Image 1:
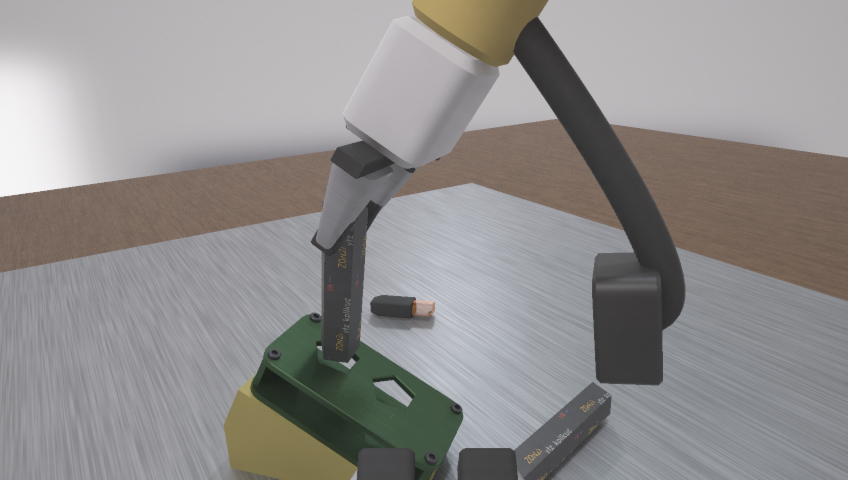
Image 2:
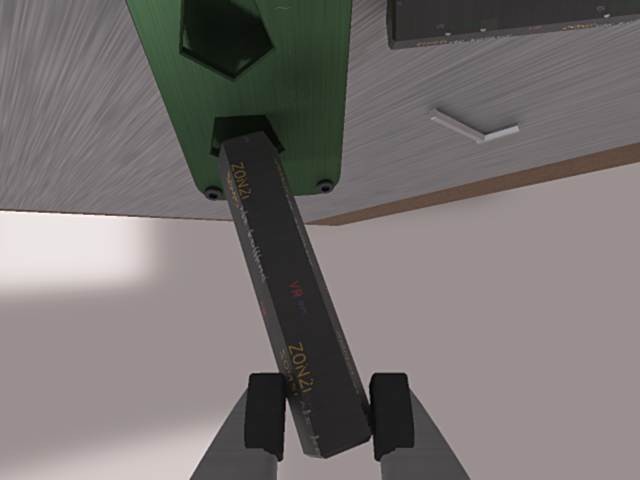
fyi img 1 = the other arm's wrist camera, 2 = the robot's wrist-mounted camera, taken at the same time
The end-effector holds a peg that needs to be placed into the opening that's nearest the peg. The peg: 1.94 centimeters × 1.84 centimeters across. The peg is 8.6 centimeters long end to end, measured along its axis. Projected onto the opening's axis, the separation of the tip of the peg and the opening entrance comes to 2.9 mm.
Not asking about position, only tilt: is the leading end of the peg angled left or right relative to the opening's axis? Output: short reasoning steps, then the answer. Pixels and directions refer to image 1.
Leading end at [339, 350]
50 mm back along its center line: [341, 273]
If it were straight, that would be at [377, 271]
The difference has a component of 31.5 px left
At about 2.22 px/mm, that's 31.5 / 2.22 = 14.2 mm
Its tail end leans asin(14.2 / 50) = 16° that way, so its leading end points right
Final answer: right
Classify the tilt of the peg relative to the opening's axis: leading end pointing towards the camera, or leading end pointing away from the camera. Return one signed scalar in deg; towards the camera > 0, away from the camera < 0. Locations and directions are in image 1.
-12
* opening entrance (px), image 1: [336, 354]
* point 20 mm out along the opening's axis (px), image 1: [351, 325]
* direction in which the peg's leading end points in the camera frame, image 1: [-0.10, 0.79, 0.61]
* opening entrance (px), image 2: [245, 142]
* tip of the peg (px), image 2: [245, 149]
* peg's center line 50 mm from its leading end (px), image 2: [296, 303]
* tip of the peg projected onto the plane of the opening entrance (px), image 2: [245, 142]
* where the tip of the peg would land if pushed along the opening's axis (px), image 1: [336, 354]
